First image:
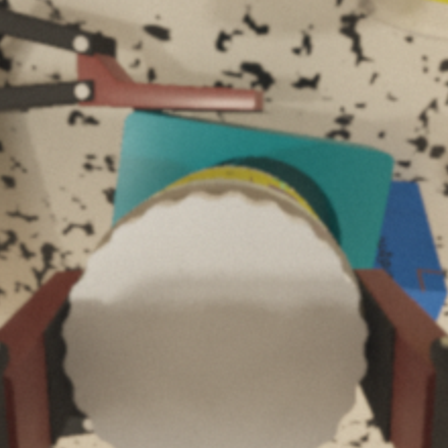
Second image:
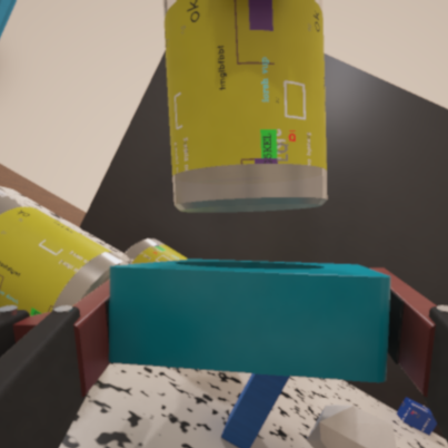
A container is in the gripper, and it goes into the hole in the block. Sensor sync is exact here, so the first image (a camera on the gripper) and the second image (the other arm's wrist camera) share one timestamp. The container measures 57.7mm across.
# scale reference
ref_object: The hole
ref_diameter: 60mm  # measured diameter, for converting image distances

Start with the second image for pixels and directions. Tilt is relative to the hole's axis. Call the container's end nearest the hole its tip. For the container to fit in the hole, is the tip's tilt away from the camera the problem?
Yes

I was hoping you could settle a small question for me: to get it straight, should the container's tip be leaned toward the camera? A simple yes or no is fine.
Yes

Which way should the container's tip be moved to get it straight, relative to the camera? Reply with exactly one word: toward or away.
toward

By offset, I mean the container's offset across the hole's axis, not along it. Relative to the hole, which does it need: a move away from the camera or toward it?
away

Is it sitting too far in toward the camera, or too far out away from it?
Too far in toward the camera

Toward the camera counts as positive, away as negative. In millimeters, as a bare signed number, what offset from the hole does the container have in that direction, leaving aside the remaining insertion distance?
7.5

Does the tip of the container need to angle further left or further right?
Further left
